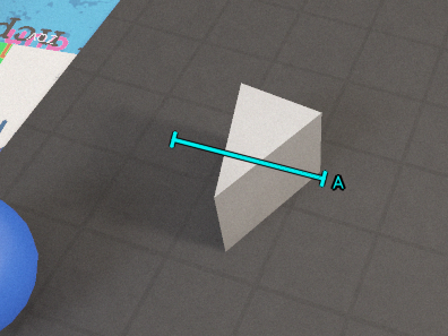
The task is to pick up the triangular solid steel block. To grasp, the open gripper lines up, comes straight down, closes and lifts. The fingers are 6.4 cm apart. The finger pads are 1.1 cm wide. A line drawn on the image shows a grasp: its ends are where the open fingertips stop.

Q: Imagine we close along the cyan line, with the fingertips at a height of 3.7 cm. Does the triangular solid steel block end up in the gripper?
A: Yes
